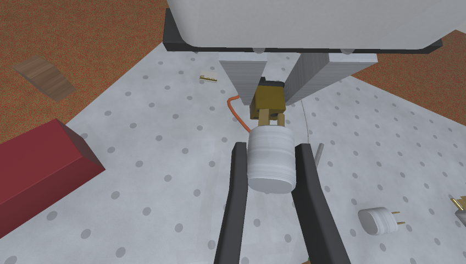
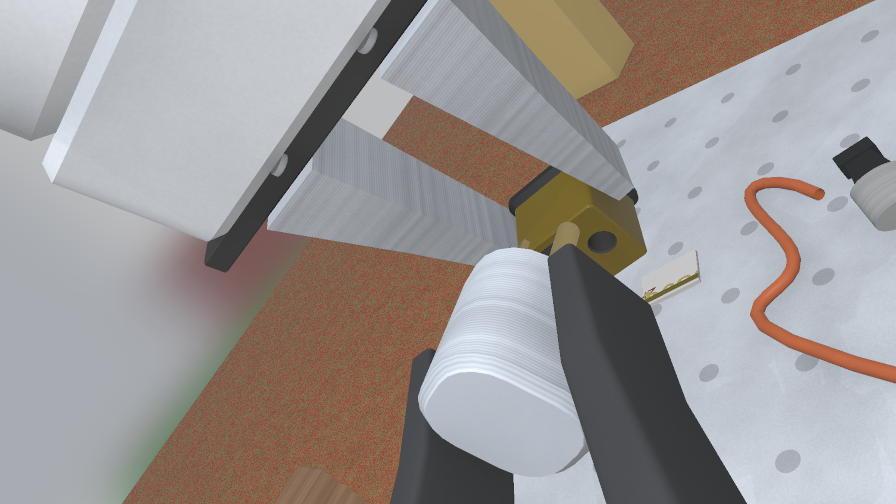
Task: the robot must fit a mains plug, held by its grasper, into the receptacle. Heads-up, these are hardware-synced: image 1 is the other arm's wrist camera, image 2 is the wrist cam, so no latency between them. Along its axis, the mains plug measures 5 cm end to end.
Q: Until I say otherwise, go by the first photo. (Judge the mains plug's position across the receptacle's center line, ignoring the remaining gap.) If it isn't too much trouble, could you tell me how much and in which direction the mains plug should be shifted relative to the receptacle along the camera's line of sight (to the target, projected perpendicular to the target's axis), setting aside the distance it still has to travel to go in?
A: 9 mm away from the camera
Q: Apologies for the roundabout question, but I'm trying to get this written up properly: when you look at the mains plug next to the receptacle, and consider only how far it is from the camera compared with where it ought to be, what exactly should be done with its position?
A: Move it farther from the camera
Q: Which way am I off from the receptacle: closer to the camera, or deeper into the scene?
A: Closer to the camera.
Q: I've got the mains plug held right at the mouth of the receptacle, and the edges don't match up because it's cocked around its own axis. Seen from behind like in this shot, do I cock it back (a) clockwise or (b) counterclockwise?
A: a
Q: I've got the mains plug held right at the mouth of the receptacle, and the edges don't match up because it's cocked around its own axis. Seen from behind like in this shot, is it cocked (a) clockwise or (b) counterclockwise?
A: b
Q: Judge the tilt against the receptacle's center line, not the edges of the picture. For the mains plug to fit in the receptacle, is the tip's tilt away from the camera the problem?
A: Yes
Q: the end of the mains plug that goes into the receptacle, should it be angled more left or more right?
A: left
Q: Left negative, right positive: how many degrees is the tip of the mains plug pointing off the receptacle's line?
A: 6°
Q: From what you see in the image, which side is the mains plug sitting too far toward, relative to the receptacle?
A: The right
